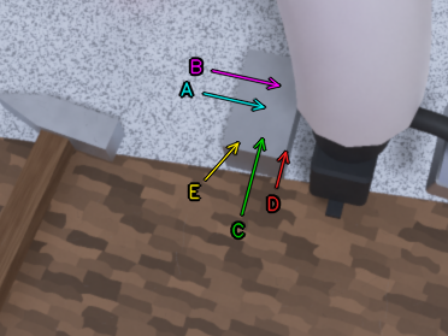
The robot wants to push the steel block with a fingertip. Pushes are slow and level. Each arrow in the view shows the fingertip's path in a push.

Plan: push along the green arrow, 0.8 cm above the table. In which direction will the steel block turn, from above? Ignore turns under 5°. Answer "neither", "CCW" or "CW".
neither
